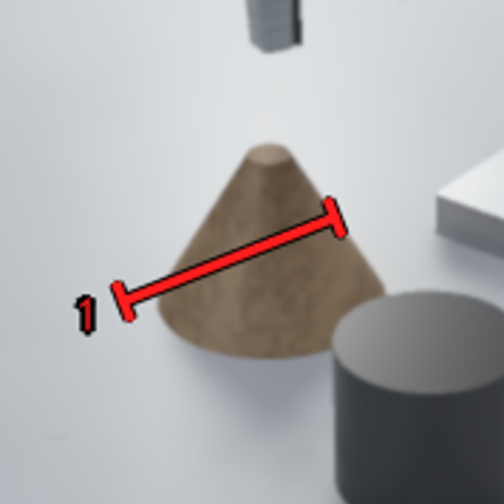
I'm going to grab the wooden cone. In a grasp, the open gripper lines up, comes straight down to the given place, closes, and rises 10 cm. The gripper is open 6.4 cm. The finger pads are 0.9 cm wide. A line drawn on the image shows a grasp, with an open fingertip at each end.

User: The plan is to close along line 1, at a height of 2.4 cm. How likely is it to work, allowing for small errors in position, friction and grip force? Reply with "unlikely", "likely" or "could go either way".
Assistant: unlikely
